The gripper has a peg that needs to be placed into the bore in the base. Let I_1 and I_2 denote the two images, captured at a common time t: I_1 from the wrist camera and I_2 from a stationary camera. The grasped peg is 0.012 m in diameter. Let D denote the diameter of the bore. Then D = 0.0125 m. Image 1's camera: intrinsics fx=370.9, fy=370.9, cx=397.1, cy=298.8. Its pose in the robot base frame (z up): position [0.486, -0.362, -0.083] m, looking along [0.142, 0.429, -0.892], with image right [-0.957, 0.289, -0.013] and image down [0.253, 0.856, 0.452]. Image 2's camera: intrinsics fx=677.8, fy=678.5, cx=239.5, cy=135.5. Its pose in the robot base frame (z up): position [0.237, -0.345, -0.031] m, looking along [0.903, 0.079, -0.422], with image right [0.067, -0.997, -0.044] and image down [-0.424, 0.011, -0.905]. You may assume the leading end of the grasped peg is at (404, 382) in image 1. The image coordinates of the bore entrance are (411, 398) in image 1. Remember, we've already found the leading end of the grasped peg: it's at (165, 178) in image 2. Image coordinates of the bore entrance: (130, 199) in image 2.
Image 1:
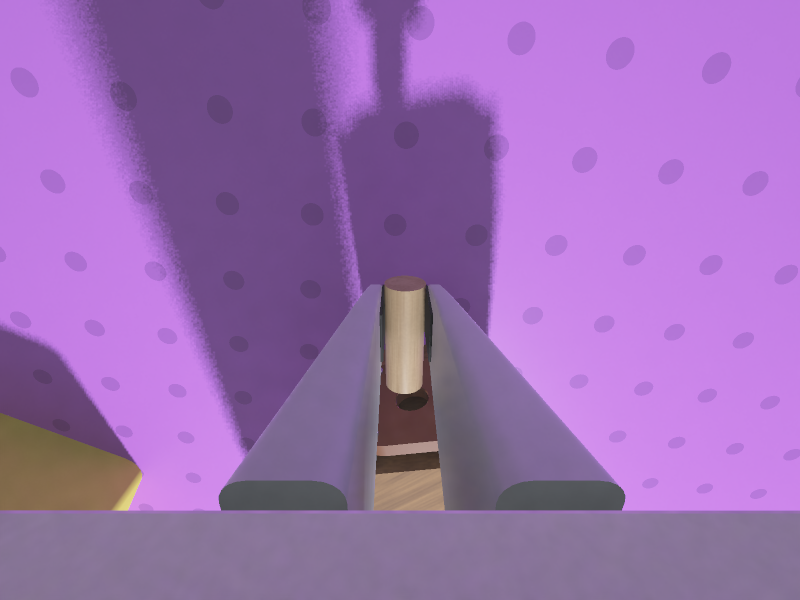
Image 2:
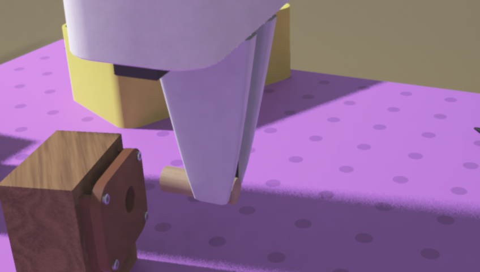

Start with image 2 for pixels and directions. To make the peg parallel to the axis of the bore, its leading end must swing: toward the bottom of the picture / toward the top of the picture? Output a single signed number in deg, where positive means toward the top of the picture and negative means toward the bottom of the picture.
-6

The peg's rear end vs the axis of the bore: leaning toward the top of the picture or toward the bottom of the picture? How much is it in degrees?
6° down

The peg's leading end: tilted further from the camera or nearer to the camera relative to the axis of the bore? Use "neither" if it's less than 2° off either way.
Further

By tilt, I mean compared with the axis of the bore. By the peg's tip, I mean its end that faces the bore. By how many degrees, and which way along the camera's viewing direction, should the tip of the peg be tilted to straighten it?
6° toward the camera

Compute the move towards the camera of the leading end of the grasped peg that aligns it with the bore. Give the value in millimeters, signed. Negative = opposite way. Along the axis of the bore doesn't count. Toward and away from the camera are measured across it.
-6.1
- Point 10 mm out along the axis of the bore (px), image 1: (408, 377)
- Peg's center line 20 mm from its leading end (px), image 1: (404, 328)
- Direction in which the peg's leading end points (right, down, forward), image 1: [0.00, 0.91, 0.42]
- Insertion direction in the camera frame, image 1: [0.15, 0.88, 0.44]
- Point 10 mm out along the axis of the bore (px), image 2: (150, 201)
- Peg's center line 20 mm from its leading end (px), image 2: (205, 185)
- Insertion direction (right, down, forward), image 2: [-0.98, -0.05, 0.21]
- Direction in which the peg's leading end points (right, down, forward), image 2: [-0.94, -0.14, 0.32]
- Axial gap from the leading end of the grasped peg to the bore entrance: 18.3 mm
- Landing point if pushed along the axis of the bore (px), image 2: (127, 175)
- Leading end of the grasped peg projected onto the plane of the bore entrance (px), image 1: (411, 423)

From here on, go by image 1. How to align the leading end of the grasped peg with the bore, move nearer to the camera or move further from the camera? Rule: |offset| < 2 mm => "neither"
Further

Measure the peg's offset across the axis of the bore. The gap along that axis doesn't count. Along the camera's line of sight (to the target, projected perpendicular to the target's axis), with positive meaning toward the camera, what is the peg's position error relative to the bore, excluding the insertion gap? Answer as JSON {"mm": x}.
{"mm": 12.5}
